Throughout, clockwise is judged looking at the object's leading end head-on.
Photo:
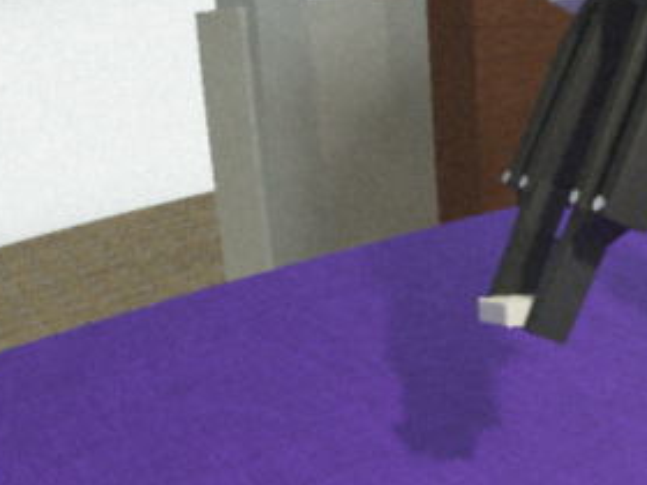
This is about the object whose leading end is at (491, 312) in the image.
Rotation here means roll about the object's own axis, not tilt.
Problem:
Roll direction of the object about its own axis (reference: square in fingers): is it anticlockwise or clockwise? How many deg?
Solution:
Anticlockwise, 11°
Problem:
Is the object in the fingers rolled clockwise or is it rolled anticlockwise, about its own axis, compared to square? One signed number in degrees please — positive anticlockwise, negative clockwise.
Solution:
11
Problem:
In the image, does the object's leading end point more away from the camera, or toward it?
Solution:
Toward
